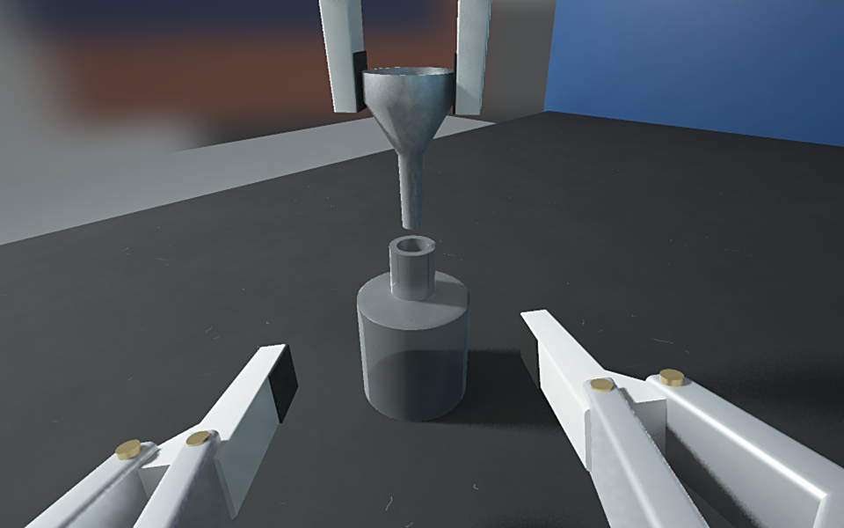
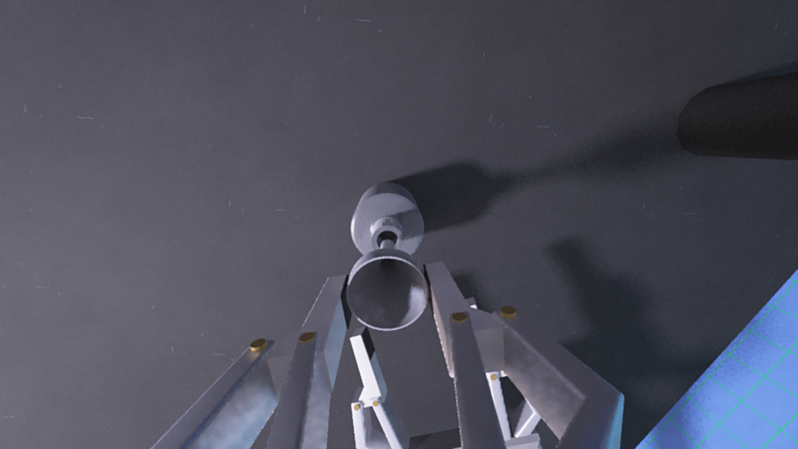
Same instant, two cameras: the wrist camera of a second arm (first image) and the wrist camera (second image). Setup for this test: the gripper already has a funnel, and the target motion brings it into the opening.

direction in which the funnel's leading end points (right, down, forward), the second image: [-0.03, -0.27, 0.96]
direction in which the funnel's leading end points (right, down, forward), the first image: [0.01, 0.88, 0.47]
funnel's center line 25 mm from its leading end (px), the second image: (387, 261)
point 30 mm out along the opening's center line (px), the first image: (411, 180)
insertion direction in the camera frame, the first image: [0.01, 0.88, 0.47]
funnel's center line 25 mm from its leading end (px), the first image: (411, 169)
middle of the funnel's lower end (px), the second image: (387, 245)

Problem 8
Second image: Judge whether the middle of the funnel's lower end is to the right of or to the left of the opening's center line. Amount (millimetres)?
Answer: 0.0 mm
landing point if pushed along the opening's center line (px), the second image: (387, 240)
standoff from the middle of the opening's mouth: 9.4 mm

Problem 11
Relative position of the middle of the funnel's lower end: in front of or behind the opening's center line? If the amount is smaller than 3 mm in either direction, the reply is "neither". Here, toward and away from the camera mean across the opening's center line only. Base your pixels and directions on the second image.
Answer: neither
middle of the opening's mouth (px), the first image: (412, 245)
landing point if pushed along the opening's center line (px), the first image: (412, 245)
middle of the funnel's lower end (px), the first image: (412, 225)
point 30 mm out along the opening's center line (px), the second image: (387, 258)
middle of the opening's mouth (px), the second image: (387, 240)

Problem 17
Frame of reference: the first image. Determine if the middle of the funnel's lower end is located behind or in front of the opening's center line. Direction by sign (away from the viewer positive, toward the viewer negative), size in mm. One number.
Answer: 0.0
